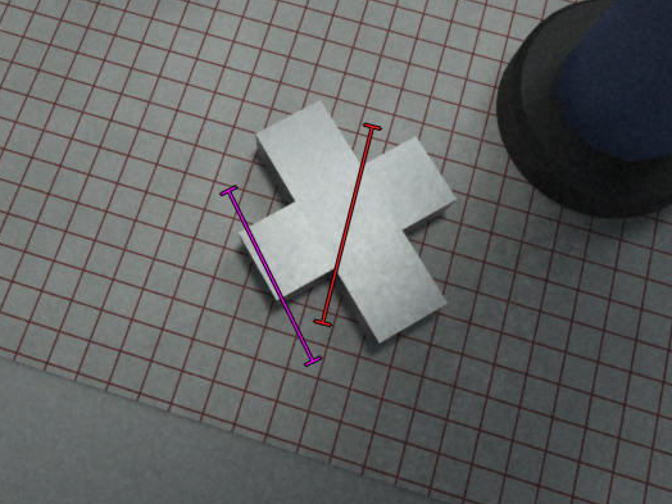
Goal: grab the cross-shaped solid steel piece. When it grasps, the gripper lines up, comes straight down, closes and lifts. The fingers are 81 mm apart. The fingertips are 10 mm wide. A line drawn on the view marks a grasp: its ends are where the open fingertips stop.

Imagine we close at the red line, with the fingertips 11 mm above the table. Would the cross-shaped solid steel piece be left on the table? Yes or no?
No
